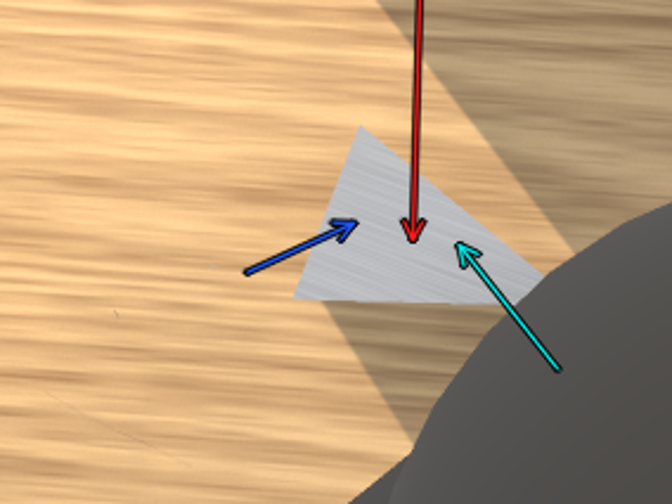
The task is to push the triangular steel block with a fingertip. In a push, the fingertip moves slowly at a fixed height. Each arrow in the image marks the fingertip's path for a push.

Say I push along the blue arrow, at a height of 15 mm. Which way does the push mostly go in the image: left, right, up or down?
right

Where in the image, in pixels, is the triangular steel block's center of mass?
(414, 244)

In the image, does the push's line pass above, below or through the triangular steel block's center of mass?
Above it

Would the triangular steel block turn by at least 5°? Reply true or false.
true
